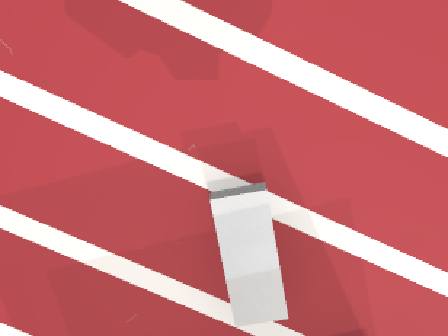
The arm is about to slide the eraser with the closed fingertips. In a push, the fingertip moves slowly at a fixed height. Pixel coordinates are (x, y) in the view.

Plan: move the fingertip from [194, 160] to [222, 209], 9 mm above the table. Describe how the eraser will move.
It slides along with almost no turn.
